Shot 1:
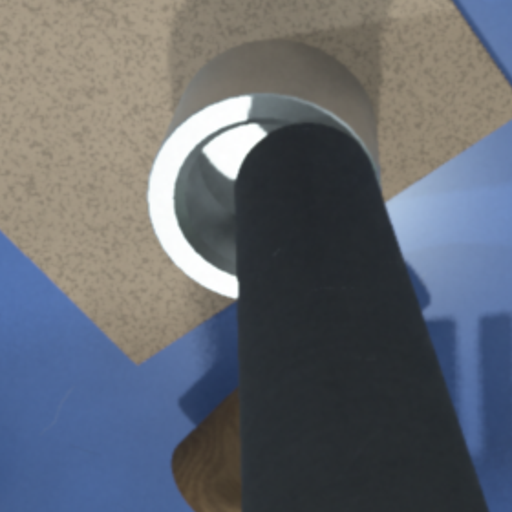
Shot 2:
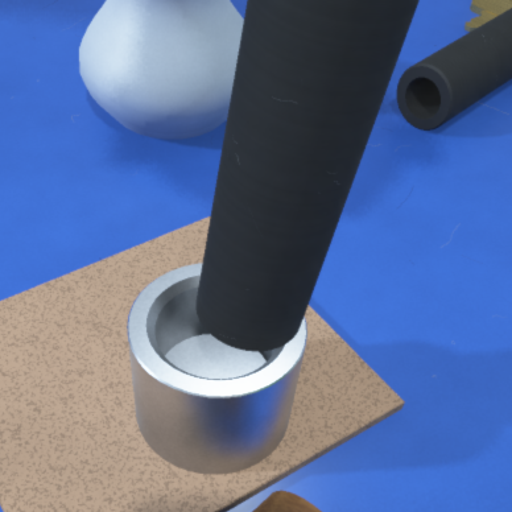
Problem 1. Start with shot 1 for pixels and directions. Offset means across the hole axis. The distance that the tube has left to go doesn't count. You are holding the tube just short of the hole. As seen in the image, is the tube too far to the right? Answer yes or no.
Yes
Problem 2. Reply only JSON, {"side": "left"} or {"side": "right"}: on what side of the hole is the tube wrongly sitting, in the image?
{"side": "right"}
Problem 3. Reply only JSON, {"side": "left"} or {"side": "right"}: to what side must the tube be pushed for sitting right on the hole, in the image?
{"side": "left"}
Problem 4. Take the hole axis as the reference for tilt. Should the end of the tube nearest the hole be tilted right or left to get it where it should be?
right
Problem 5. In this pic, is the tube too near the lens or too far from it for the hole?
Too near
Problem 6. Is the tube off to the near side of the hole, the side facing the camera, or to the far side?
near
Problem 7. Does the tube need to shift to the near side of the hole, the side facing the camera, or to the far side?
far
